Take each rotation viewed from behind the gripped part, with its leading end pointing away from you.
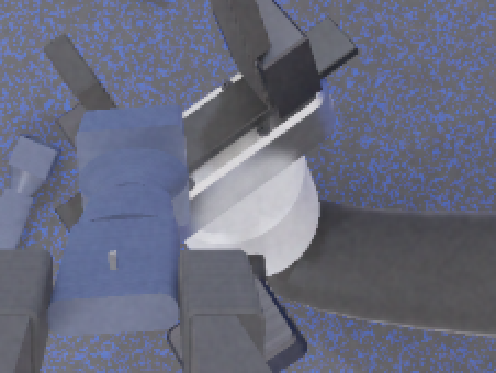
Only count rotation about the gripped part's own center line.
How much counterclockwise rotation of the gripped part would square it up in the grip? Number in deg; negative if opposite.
-5
